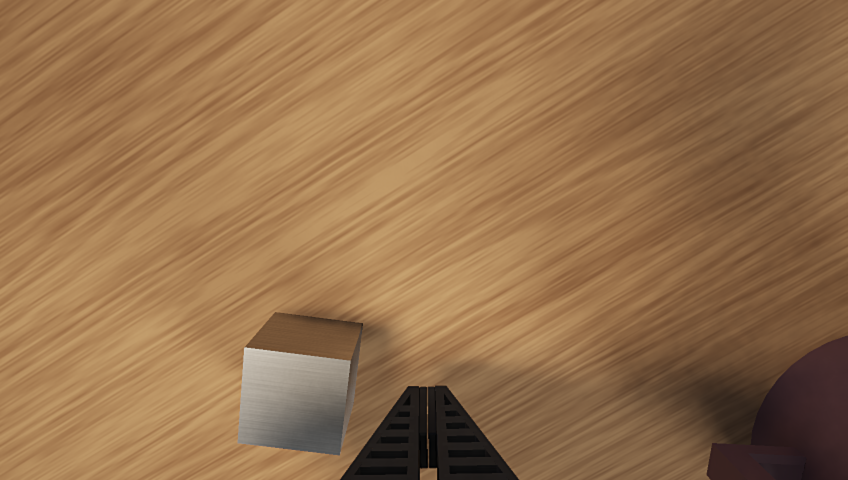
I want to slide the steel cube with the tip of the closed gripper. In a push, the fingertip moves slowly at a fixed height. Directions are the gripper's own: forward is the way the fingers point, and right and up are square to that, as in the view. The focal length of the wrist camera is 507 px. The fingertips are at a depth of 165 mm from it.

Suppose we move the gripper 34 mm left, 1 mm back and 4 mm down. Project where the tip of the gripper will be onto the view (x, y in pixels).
(325, 416)

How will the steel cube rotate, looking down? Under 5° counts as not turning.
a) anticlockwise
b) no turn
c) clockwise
c
